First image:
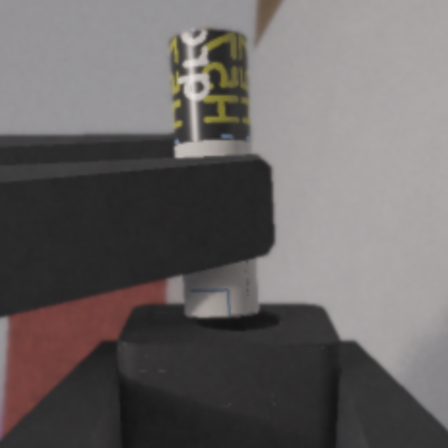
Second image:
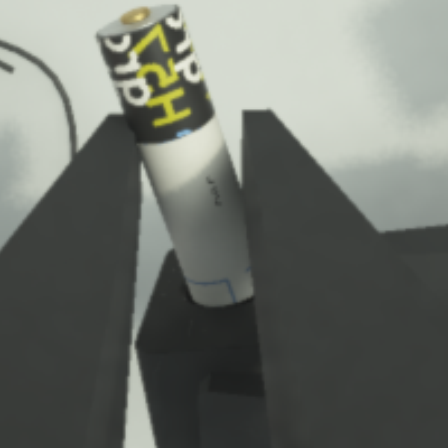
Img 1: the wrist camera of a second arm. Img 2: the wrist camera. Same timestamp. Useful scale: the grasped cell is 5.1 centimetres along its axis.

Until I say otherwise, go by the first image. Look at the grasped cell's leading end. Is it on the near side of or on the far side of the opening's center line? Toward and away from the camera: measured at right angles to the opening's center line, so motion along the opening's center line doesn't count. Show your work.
The first image: tip at (221, 314), opening at (237, 319)
The second image: tip at (231, 284), opening at (228, 282)
Let g be the gap along the axis, d the offset away from the first image's camera, and s the offset to the right in the first image
s ≈ -3.0 mm
In the first image it looks 0.9 mm out along the axis: 0.97 g + 0.24 d = 0.9
In the second image it looks 0.5 mm across the axis (right is positive): -0.98 d + 0.18 s = 0.5
Solving: g = 1.2 mm, d = -1.1 mm
Answer: Near side
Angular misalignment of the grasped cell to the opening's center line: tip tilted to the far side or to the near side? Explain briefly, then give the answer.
If it were straight, the grasped cell would be seen about 76° from end-on
It's seen about 85° from end-on
Its tail end leans 85 - 76 = 9° to the far side, so its tip points to the near side
Answer: Near side
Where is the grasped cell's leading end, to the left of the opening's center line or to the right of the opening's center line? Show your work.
Tip at (221, 314), opening at (237, 319)
Gap along the axis ≈ 1.2 mm
Pushed straight in, it lands at (221, 320)
Its miss has a component of 15.6 px left
Scale that way ≈ 5.16 px/mm
Offset = 15.6 / 5.16 = 3.0 mm
Answer: Left
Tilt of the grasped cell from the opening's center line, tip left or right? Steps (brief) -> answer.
Tip at (221, 314)
50 mm back along its center line: (207, 38)
If it were straight, that would be at (220, 30)
The difference has a component of 13.9 px left
At about 5.65 px/mm, that's 13.9 / 5.65 = 2.5 mm
Its tail end leans asin(2.5 / 50) = 3° that way, so its tip points right
Answer: Right
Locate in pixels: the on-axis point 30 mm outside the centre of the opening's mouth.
(237, 158)
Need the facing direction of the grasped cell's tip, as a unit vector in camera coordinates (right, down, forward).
[0.05, 0.98, 0.17]
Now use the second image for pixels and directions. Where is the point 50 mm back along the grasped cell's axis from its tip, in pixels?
(136, 19)
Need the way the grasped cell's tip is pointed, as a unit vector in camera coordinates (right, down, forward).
[0.32, 0.88, 0.34]
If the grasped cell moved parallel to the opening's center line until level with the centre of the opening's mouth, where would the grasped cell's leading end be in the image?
(232, 290)
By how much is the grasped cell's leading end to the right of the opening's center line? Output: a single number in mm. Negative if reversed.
0.5
